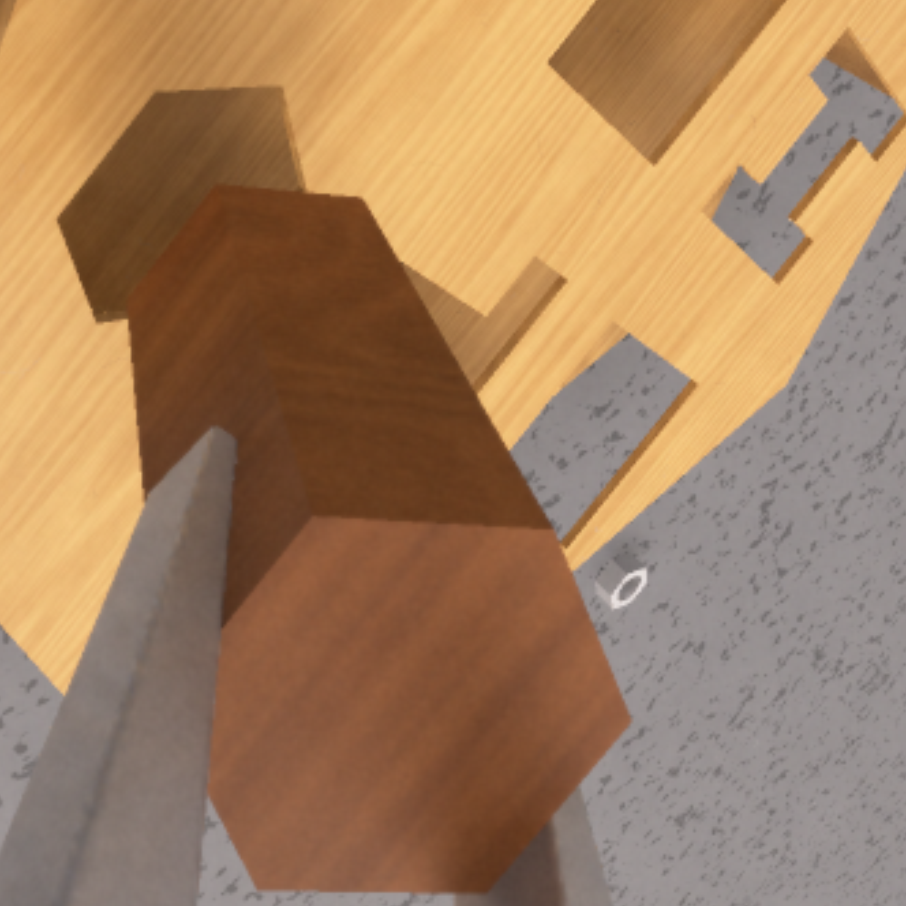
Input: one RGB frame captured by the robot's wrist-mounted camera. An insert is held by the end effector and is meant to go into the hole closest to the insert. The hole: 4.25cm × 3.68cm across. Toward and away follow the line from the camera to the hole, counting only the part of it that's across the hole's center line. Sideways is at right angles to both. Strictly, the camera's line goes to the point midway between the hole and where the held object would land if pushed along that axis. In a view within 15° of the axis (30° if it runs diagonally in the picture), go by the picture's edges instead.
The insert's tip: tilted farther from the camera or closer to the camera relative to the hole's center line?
Farther

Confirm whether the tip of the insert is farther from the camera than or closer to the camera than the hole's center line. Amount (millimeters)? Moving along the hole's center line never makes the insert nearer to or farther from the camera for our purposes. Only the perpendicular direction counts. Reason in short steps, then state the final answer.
Tip at (273, 312), hole at (189, 205)
Gap along the axis ≈ 20.1 mm
Pushed straight in, it lands at (194, 234)
Its miss has a component of 24.2 px farther from the camera
Scale that way ≈ 4.81 px/mm
Offset = 24.2 / 4.81 = 5.0 mm
Answer: Farther, 5.0 mm

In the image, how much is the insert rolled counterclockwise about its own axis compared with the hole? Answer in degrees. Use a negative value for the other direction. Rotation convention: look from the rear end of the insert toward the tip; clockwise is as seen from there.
3

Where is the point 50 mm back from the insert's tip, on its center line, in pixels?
(325, 474)

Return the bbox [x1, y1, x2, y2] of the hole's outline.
[61, 86, 304, 321]

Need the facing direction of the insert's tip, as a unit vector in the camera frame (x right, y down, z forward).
[-0.16, -0.27, 0.95]

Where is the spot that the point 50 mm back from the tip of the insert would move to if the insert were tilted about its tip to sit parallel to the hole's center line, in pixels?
(514, 549)

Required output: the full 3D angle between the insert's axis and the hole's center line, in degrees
34 deg
